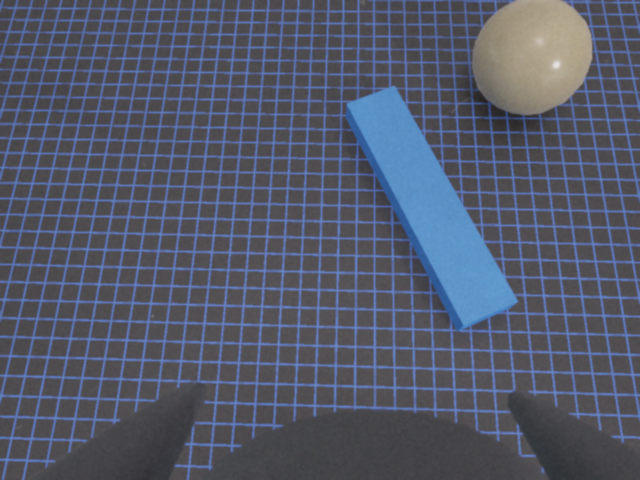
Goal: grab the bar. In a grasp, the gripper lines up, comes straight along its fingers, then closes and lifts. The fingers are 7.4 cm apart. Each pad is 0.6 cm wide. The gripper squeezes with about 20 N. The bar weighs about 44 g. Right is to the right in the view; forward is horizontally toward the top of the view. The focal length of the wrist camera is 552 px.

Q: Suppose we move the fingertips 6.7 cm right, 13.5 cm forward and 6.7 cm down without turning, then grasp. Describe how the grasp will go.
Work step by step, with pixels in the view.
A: Open fingertips: (411, 91) and (580, 94)
Their height above the table: 5.6 cm
Way in: clear.
Between the pads: nothing. They close 4.8 cm short of it.
Answer: The fingers miss it, and close on air.

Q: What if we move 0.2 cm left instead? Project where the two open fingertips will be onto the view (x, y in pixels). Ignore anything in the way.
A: (199, 392) and (500, 400)

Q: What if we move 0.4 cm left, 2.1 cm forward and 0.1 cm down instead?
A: (198, 310) and (482, 316)

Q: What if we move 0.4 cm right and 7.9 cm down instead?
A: (260, 411) and (455, 417)
